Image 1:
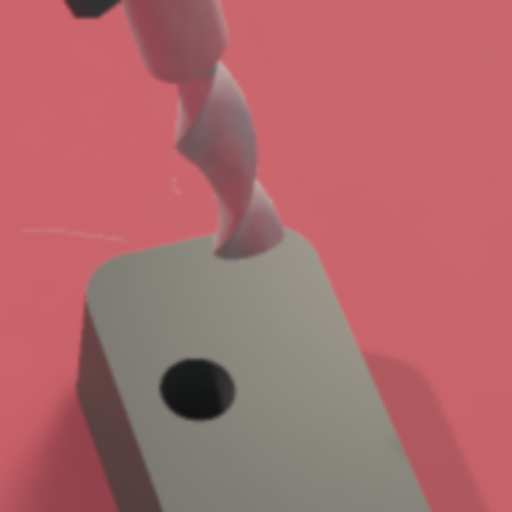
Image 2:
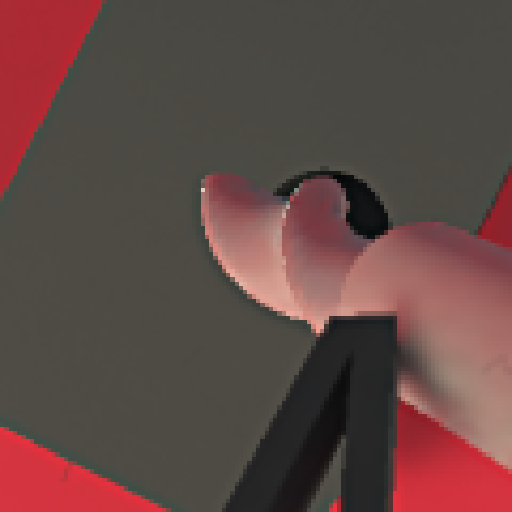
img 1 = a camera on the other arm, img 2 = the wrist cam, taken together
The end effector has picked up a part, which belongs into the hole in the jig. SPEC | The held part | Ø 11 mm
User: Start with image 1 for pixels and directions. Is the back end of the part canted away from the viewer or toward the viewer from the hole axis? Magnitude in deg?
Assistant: toward, 13 degrees

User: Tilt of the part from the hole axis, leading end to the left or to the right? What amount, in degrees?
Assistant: right, 17 degrees

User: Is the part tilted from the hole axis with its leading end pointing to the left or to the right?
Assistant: right

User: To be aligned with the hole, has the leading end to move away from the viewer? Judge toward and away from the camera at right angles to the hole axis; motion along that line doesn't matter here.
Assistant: no

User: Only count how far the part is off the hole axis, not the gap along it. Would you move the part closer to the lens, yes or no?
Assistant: Yes
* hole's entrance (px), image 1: [197, 389]
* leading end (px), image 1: [248, 243]
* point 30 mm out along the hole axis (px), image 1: [222, 275]
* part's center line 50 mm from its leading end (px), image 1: [179, 31]
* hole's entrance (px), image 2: [324, 235]
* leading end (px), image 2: [255, 218]
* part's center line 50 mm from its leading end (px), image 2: [434, 313]
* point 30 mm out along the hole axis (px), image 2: [295, 237]
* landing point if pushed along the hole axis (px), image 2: [297, 220]
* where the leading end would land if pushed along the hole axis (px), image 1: [214, 386]
